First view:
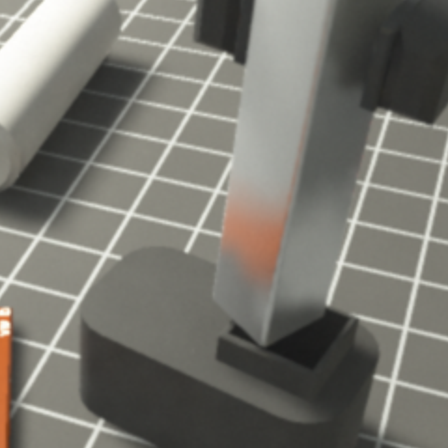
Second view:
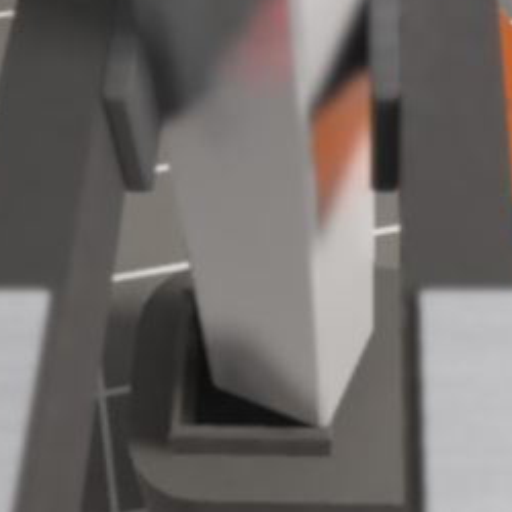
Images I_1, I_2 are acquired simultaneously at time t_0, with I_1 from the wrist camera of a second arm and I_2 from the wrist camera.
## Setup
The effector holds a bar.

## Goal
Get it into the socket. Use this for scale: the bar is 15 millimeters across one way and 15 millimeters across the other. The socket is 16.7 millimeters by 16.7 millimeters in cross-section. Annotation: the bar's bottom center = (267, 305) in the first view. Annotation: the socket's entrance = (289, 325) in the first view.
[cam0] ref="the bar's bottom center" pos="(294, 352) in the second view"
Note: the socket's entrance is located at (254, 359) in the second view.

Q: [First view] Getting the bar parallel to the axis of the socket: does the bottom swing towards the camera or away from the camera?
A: towards
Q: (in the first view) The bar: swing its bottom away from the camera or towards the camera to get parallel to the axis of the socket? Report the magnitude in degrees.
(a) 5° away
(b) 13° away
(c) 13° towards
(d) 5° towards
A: d
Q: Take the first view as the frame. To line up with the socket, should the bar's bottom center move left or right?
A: right
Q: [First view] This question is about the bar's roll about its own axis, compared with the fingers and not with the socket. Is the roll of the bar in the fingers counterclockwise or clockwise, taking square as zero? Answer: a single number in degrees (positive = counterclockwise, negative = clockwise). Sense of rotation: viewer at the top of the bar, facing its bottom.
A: -23
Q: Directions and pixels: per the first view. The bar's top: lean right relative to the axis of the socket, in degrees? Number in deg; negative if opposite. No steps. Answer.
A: 1
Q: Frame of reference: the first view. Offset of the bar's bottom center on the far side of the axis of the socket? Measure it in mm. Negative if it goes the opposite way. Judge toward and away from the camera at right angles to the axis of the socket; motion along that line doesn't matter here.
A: 1.6
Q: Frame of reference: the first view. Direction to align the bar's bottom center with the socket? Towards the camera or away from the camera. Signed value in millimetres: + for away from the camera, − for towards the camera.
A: -1.6
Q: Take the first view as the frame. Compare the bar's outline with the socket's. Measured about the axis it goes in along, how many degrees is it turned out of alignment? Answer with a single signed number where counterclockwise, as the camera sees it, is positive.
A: -23 degrees
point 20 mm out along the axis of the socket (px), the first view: (305, 239)
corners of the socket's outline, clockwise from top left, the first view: (268, 284), (351, 317), (313, 370), (227, 333)
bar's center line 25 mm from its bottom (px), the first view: (287, 202)
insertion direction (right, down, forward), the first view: [0.00, 0.77, 0.64]
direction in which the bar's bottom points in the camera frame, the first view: [0.00, 0.71, 0.71]
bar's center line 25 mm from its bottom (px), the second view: (283, 242)
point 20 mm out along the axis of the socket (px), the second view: (250, 288)
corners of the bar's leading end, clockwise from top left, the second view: (264, 280), (375, 322), (325, 430), (209, 383)
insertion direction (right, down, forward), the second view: [-0.05, 0.57, 0.82]
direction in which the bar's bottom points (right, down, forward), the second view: [0.00, 0.63, 0.78]
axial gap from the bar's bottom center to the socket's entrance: 2.5 mm
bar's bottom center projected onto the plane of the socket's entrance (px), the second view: (293, 360)
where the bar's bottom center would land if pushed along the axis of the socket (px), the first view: (266, 315)
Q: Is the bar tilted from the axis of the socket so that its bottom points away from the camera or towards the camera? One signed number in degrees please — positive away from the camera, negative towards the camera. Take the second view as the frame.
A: -4
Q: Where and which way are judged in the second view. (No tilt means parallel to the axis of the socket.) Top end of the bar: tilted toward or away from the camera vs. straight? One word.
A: away
